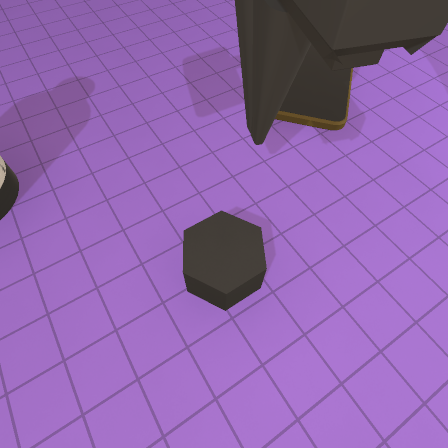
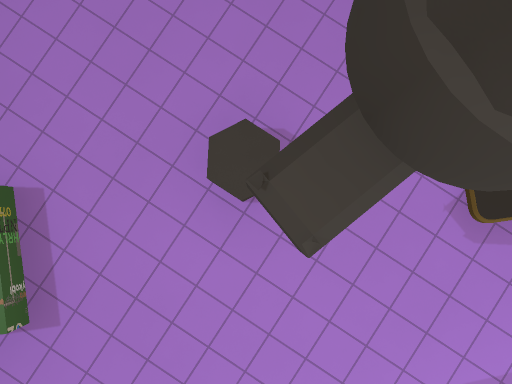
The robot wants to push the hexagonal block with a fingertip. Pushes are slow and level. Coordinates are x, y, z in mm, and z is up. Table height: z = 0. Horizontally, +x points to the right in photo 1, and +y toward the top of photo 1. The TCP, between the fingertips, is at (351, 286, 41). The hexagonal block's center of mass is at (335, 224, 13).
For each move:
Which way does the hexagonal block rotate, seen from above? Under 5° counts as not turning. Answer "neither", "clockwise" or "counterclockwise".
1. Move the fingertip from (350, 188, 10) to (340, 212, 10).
neither
